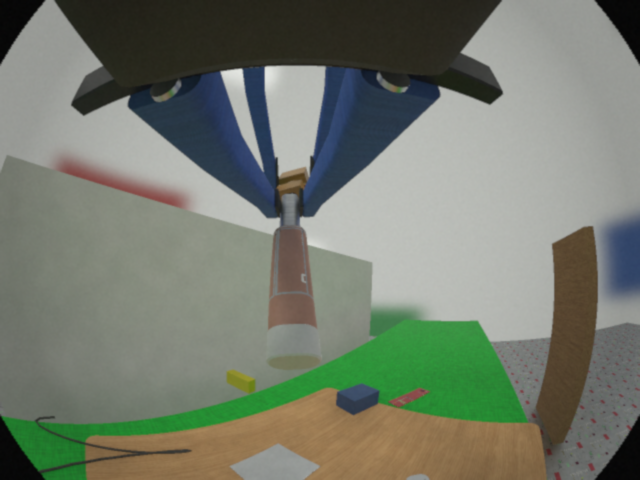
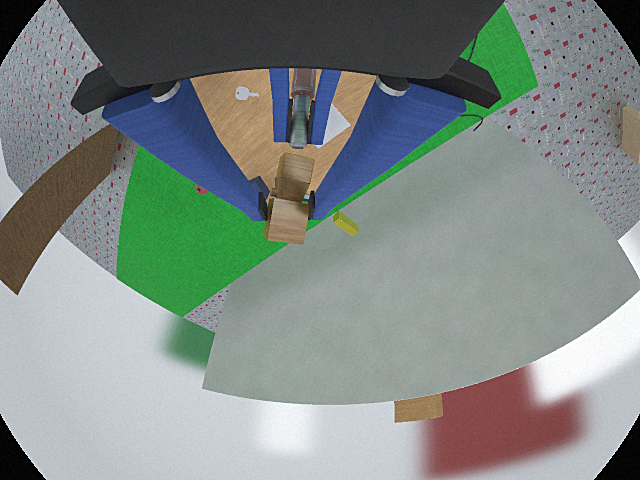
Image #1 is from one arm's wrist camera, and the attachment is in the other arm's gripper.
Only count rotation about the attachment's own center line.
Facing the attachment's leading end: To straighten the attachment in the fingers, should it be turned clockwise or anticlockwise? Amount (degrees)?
14 degrees clockwise
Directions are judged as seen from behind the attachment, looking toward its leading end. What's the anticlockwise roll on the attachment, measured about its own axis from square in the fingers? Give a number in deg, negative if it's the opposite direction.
-14
